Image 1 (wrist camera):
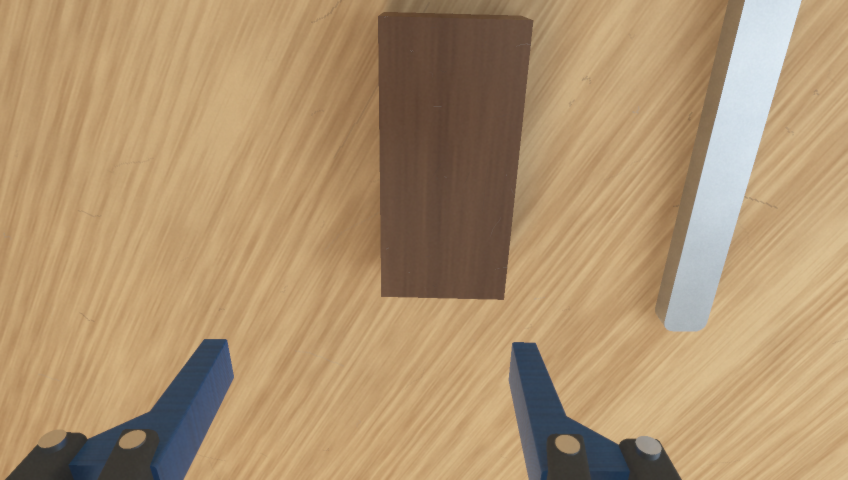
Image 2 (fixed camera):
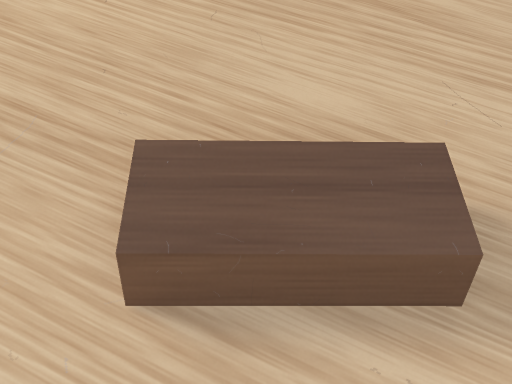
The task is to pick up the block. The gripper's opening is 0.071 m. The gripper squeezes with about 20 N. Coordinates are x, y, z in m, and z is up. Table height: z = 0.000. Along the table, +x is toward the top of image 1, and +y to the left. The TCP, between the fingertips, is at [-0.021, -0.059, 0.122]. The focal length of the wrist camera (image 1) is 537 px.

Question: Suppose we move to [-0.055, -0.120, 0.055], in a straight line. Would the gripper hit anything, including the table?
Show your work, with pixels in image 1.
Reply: Path of the gripper's tip: [370, 360] to [545, 322]
Height above the table: 0.122 m to 0.055 m
Nothing is in the way.
Answer: No

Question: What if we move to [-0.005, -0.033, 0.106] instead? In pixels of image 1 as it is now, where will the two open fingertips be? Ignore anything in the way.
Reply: [147, 275] and [411, 278]

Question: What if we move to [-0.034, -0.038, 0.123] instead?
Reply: [159, 401] and [429, 404]
